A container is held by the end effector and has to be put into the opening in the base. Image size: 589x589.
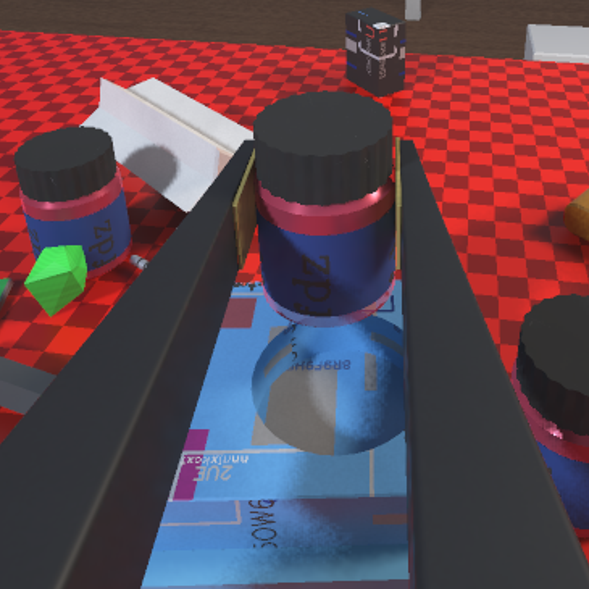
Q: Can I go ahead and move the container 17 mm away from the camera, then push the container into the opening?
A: Not yet. That move goes the wrong way. Move the container 17 mm toward the camera. Then push it straight in.
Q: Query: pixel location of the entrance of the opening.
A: [340, 374]
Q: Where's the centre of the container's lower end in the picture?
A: [329, 284]
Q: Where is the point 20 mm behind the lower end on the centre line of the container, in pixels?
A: [327, 218]
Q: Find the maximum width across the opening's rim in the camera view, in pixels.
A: 176
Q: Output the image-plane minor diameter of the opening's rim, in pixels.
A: 143
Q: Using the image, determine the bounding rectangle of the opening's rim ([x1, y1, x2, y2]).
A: [251, 311, 427, 455]
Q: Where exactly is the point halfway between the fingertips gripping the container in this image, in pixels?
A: [330, 165]
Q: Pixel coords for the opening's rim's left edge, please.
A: [251, 380]
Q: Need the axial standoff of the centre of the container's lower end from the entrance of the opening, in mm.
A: 12
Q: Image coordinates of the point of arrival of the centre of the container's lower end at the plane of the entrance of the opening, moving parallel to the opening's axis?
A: [330, 322]
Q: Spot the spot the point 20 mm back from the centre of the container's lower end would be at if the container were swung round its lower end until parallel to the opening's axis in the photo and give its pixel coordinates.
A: [327, 218]
